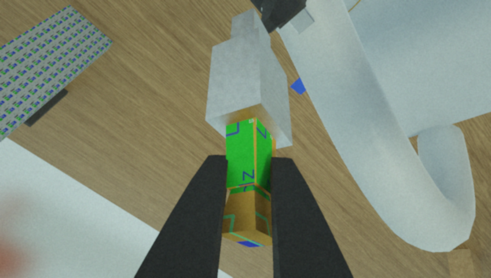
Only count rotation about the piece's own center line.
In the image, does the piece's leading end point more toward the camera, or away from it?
away

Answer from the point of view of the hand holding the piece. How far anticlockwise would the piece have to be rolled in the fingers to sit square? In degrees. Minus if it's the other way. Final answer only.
-28

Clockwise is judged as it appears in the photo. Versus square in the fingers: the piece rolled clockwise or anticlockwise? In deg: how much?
anticlockwise, 28°
